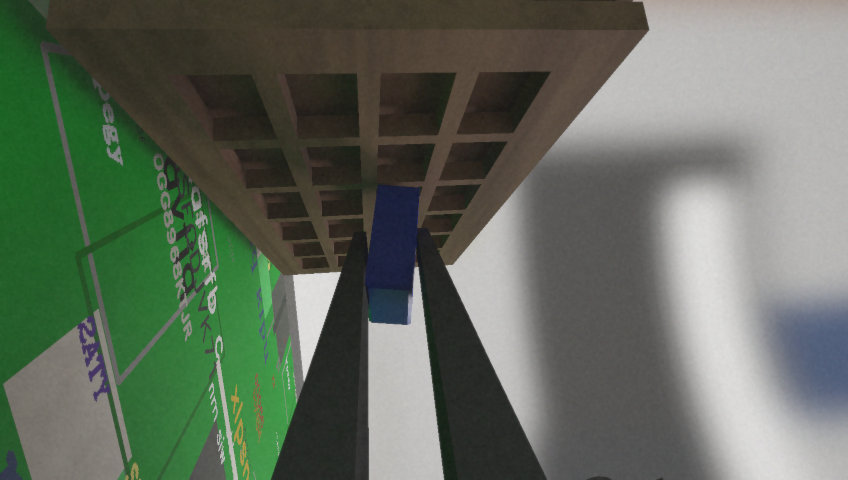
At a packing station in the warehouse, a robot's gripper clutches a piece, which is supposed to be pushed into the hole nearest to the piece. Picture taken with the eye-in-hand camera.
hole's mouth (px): (397, 201)
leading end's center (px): (399, 208)
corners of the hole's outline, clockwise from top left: (376, 188), (422, 186), (415, 212), (375, 213)
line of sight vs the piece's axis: 52 degrees
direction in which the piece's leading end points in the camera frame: [0.05, -0.83, 0.56]
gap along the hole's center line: 4.5 mm
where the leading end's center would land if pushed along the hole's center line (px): (398, 194)
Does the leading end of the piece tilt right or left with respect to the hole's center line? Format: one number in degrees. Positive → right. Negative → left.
+8
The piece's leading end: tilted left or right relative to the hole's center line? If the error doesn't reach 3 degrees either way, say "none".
right
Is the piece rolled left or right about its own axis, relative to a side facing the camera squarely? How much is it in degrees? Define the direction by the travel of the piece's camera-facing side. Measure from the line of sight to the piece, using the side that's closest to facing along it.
left, 3 degrees
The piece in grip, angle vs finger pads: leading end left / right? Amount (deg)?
right, 8 degrees
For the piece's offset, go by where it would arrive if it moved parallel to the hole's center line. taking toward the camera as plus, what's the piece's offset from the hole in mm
+6.3 mm
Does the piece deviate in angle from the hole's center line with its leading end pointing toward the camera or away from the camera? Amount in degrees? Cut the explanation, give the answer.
away, 20 degrees
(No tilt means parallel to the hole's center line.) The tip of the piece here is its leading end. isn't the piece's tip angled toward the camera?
no
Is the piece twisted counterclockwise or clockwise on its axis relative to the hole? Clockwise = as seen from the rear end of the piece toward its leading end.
counterclockwise
